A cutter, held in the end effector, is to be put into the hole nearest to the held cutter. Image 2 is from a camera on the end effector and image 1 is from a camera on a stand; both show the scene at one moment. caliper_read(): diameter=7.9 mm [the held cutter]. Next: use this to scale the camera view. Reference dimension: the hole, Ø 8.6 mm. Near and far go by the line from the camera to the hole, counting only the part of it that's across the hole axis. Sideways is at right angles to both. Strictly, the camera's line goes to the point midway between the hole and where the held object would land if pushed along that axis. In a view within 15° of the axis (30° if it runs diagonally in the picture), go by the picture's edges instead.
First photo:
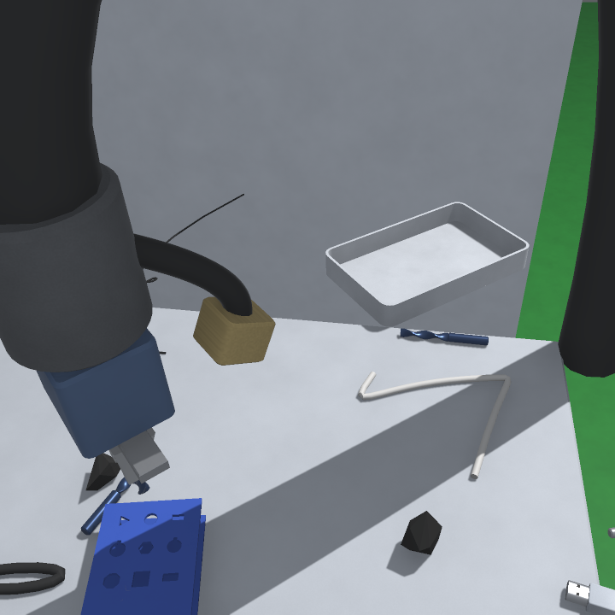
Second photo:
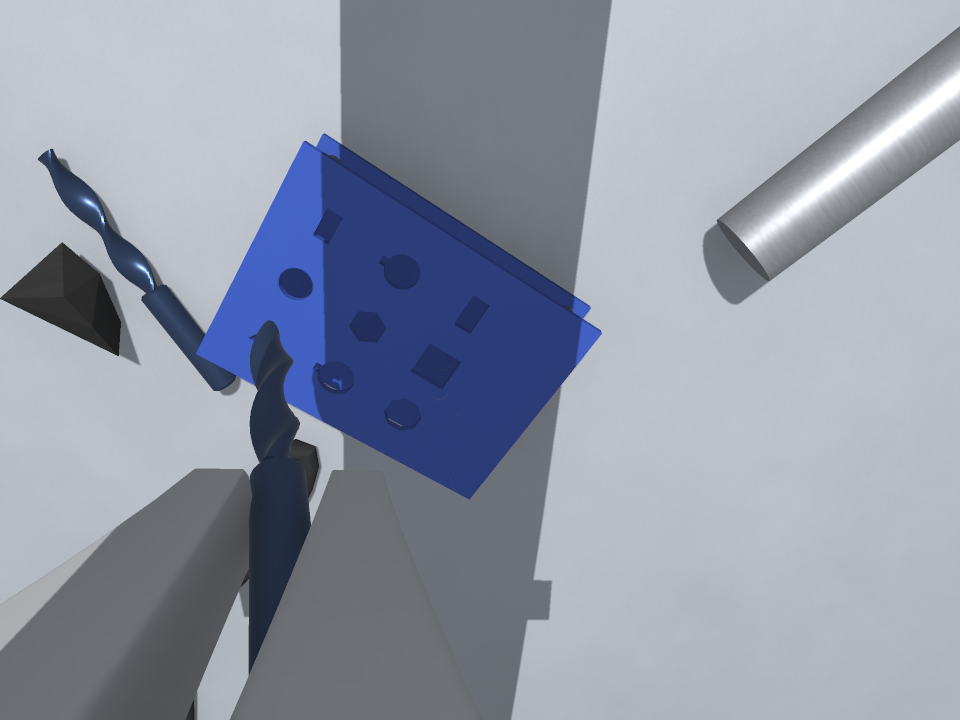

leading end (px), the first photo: (143, 490)
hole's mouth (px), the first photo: (150, 518)
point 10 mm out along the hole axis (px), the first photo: (147, 509)
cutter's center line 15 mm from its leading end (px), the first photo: (139, 482)
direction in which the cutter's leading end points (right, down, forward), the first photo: [-0.03, 0.54, 0.84]
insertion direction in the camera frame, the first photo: [0.04, 0.78, 0.62]
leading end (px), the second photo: (270, 337)
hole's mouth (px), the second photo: (295, 285)
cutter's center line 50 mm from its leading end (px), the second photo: (279, 514)
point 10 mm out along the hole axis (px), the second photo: (283, 298)
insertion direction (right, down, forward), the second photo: [0.01, -0.42, 0.91]
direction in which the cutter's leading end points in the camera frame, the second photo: [-0.29, -0.52, 0.80]
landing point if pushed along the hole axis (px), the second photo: (313, 283)
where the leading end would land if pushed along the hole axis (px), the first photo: (154, 523)

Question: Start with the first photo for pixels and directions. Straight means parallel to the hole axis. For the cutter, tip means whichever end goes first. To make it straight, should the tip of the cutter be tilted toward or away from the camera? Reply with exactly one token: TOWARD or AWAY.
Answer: TOWARD

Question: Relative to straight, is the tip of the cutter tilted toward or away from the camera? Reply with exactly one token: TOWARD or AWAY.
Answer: AWAY

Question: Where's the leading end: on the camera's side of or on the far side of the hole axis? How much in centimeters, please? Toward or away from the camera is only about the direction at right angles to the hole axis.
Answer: camera's side, 0.45 cm

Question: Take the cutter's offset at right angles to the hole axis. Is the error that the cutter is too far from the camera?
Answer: No

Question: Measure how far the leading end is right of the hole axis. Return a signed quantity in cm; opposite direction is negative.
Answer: 0.13

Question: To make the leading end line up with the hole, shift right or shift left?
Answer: left
